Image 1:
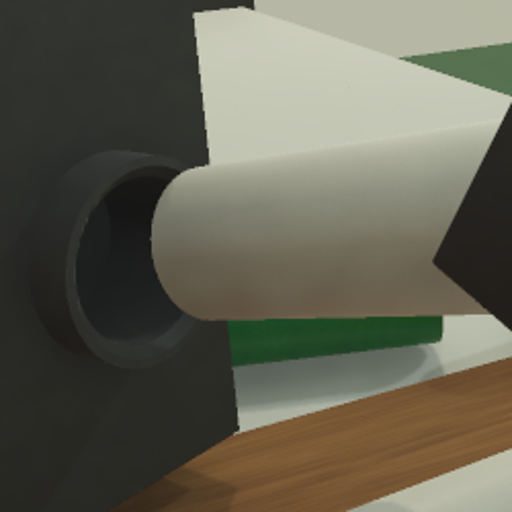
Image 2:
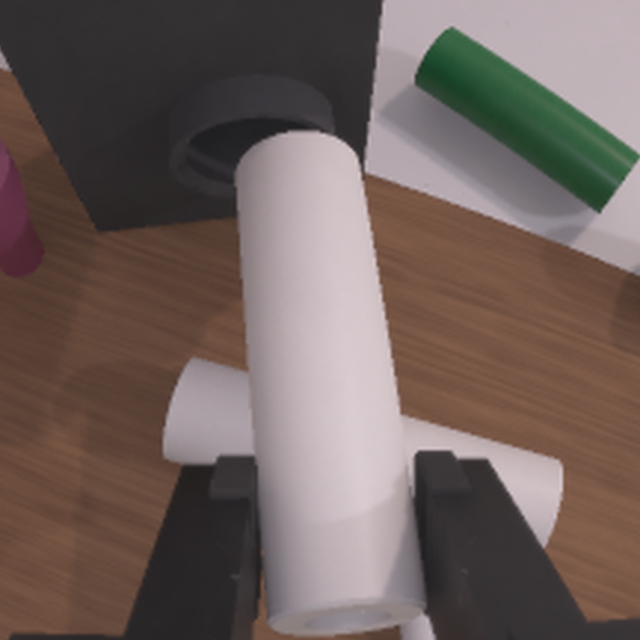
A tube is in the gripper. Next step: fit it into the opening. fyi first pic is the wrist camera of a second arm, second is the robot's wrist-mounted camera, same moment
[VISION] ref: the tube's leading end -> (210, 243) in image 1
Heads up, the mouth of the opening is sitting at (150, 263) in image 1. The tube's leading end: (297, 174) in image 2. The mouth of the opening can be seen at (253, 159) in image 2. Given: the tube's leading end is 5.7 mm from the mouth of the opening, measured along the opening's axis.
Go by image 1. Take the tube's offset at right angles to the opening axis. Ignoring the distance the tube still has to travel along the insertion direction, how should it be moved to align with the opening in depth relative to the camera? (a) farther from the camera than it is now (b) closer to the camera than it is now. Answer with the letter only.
b
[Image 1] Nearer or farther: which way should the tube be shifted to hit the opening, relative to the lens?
Nearer
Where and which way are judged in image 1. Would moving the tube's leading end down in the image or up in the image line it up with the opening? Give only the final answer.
Down
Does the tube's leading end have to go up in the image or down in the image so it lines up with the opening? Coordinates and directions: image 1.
Down
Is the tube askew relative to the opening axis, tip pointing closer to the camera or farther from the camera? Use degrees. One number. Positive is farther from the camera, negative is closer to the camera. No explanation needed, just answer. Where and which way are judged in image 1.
5.2
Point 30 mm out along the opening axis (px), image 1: (280, 291)
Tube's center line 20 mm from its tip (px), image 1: (292, 236)
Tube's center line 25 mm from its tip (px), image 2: (308, 265)
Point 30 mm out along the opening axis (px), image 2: (264, 281)
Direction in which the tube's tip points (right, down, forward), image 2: [-0.08, -0.91, 0.41]
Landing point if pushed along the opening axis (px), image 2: (295, 151)
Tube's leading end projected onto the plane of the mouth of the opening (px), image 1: (187, 239)
